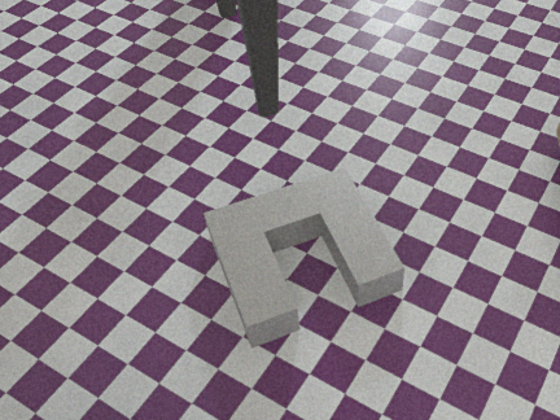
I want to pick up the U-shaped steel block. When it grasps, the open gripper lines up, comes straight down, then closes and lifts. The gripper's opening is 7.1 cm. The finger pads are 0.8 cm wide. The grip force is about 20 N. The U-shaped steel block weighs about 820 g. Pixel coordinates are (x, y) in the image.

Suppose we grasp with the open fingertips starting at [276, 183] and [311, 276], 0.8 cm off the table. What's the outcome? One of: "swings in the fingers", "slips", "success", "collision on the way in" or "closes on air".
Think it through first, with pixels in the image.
Way in: clear.
The fingers overlap it by 1.3 cm from their tips.
Width at the pads: 2.6 cm
Once gripped, the pads press on it head-on.
Weight: about 820 g
Center of mass: [298, 244], 2.3 cm horizontally from the middle of where it's gripped
The pads can hold that.
Answer: success
